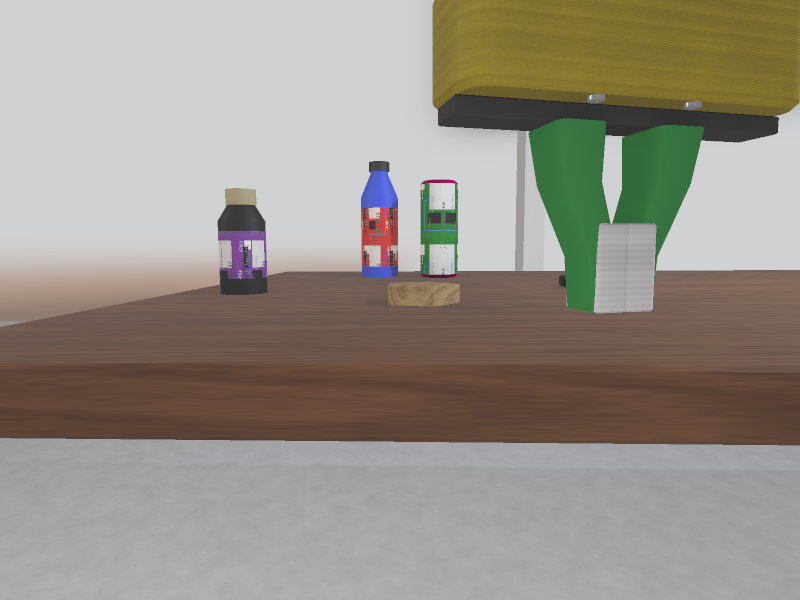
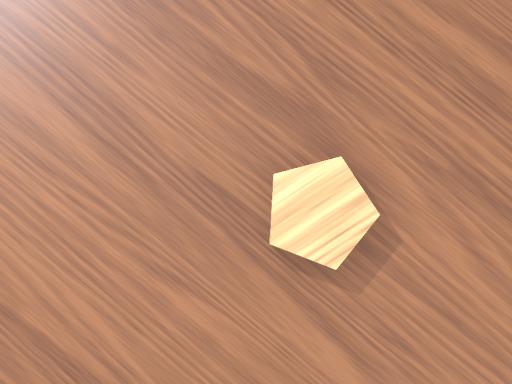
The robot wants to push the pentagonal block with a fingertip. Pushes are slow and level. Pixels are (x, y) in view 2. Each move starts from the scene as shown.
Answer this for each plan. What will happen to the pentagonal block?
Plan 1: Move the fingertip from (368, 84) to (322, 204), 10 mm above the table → It slides along with almost no turn.
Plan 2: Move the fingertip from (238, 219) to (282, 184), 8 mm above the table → It slides, and turns clockwise by about 25° (seen from above).
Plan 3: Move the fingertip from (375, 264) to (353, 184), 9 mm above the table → It slides, and turns counterclockwise by about 35° (seen from above).
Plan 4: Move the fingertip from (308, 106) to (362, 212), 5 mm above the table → It slides, and turns clockwise by about 60° (seen from above).
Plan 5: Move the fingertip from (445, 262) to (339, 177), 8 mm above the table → It slides, and turns counterclockwise by about 50° (seen from above).
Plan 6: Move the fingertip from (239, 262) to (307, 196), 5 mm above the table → It slides, and turns clockwise by about 20° (seen from above).
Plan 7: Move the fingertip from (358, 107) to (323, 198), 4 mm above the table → It slides along with almost no turn.
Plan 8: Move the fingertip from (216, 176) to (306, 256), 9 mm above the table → It slides, and turns counterclockwise by about 40° (seen from above).
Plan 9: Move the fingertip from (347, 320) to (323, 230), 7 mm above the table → It slides along with almost no turn.
